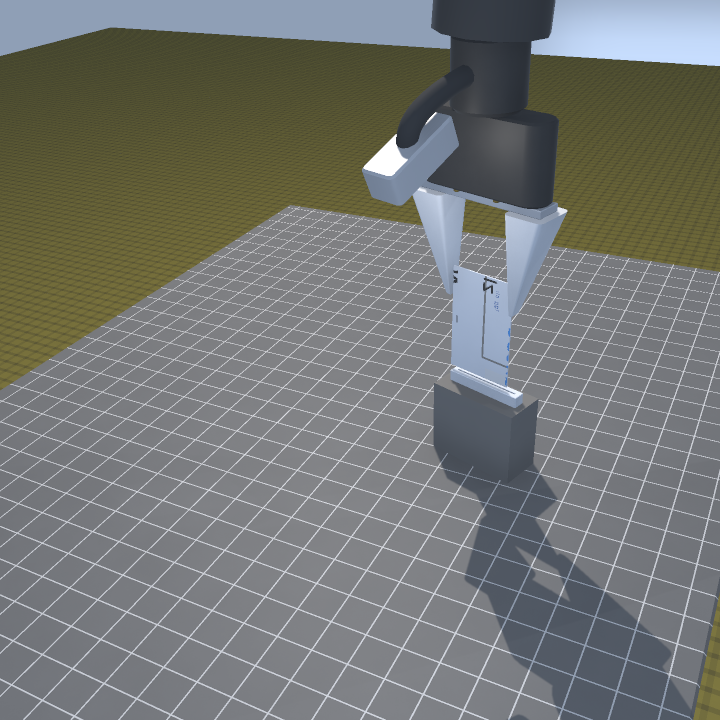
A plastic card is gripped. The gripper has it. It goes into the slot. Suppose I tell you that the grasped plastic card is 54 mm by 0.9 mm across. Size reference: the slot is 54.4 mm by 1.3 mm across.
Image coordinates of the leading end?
(478, 375)
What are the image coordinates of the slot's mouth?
(485, 381)
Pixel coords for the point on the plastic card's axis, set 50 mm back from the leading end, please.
(481, 318)
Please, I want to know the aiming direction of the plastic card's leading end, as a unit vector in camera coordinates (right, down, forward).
[0.03, 0.87, 0.50]
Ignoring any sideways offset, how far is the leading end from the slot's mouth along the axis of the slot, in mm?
3.0 mm
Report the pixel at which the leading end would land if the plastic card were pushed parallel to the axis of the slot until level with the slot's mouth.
(478, 378)
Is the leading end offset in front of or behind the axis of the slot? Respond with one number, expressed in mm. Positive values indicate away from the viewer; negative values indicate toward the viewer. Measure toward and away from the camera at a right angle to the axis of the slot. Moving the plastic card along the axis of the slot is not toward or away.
+3.1
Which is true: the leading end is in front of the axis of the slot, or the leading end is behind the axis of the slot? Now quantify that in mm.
behind, 3.1 mm
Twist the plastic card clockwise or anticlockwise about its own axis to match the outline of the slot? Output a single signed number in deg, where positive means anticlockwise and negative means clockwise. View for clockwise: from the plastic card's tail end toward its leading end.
0
